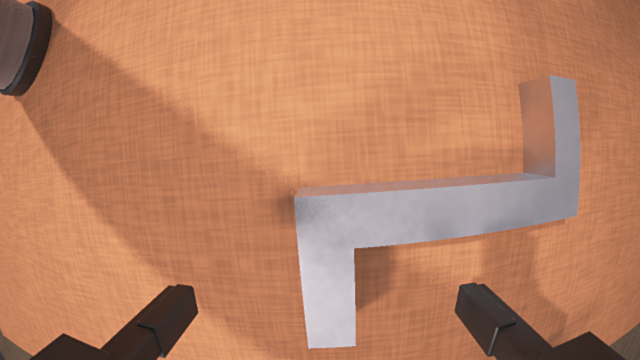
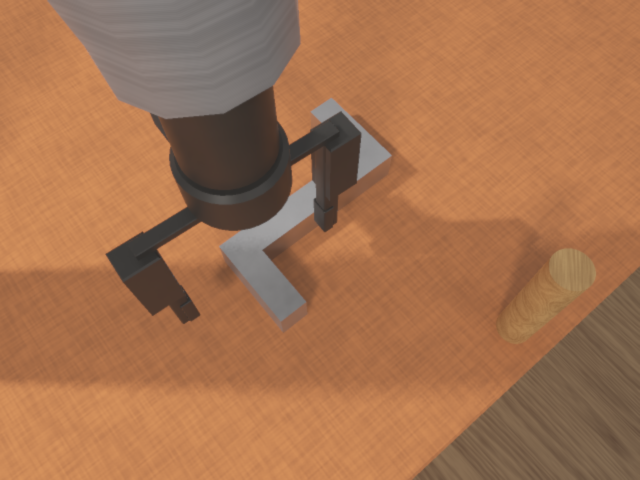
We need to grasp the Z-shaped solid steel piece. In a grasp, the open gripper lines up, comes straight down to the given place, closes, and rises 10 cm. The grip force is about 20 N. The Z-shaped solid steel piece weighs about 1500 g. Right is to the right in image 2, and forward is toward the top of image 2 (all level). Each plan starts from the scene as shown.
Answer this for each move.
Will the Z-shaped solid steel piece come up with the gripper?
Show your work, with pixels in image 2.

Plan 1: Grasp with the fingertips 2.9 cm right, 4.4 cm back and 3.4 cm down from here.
Open fingertips: (239, 379) and (357, 295)
Their height above the table: 1.6 cm
Way in: clear.
Between the pads: nothing. They close 0.8 cm to the side of it.
Answer: No

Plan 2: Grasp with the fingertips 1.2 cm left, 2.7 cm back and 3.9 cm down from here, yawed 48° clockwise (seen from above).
Open fingertips: (181, 304) and (316, 331)
Their height above the table: 1.1 cm
Way in: clear.
The fingers overlap it by 1.9 cm from their tips.
They meet a corner or a slope.
That's too steep for friction to hold.
Answer: No
